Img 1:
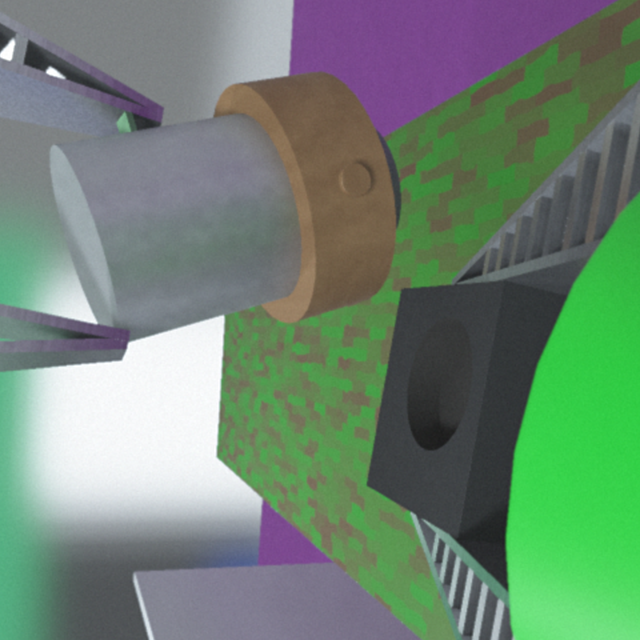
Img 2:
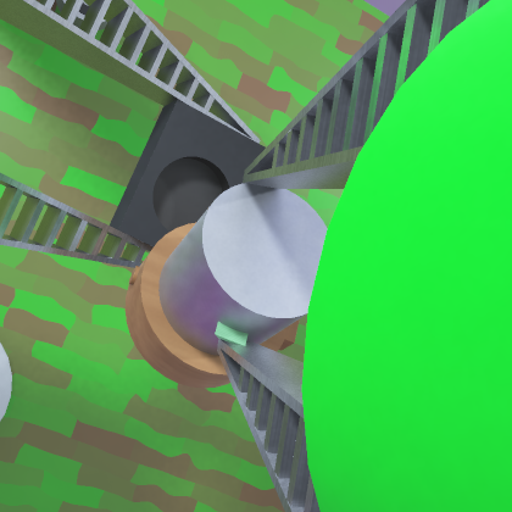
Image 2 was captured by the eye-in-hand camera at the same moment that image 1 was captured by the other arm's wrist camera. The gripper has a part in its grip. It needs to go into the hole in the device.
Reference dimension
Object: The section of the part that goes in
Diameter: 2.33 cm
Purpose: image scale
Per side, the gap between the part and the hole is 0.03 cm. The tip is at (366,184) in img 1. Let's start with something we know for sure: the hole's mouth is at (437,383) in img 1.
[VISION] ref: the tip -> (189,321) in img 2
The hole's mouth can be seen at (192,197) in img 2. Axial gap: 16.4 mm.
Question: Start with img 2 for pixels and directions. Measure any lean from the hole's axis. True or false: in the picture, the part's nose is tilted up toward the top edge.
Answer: False
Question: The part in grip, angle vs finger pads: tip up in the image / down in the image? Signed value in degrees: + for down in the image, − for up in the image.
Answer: 27
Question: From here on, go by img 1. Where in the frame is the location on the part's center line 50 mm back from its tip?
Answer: (87,248)
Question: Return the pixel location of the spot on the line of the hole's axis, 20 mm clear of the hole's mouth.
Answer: (332,365)
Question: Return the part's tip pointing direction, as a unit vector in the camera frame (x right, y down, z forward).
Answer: [0.86, -0.30, 0.42]
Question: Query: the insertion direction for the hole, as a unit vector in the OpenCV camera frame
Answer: [0.92, 0.16, 0.35]
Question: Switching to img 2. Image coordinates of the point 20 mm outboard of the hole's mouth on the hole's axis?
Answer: (215,197)
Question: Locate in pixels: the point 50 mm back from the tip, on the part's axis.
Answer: (270,248)
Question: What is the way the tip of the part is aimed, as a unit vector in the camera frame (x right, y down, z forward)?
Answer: [-0.32, 0.37, 0.87]
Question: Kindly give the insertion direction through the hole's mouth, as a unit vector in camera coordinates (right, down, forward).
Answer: [-0.28, -0.09, 0.96]
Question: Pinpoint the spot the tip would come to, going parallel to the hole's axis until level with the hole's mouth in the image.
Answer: (172,312)
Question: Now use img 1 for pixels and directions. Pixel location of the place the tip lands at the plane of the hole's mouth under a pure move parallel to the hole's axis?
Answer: (446,205)
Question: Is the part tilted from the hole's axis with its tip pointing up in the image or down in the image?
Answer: Up
